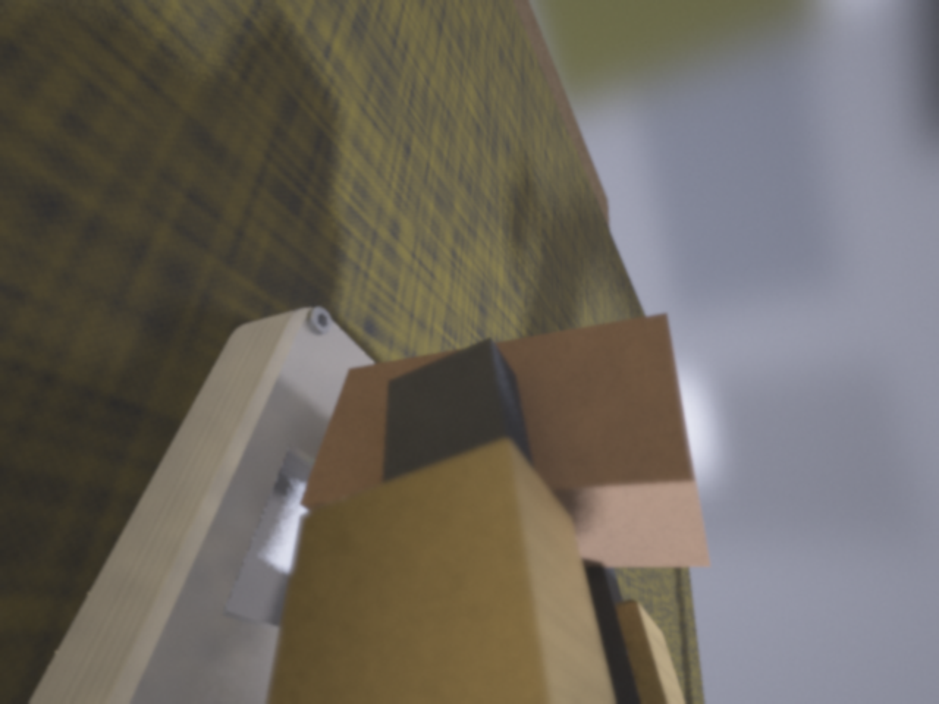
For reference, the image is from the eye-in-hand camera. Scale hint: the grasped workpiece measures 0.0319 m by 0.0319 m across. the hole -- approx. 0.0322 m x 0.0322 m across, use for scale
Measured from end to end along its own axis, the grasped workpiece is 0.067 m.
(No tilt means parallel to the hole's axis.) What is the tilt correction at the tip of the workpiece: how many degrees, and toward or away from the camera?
5° away from the camera
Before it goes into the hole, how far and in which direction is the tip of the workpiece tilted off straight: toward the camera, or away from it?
5° toward the camera
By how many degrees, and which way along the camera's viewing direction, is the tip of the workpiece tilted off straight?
5° toward the camera
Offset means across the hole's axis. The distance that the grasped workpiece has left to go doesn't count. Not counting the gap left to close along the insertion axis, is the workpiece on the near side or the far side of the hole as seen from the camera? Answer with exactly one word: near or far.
far
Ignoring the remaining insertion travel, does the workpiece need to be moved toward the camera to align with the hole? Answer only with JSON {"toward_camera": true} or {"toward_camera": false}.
{"toward_camera": true}
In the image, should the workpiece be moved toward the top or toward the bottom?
Bottom
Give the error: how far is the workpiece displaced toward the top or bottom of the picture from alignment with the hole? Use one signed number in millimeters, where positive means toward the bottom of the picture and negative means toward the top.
-17 mm
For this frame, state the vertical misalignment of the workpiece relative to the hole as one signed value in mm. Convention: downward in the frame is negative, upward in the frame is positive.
+17 mm
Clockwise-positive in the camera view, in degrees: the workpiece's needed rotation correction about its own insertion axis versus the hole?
-3°
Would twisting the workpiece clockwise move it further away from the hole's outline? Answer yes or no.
Yes
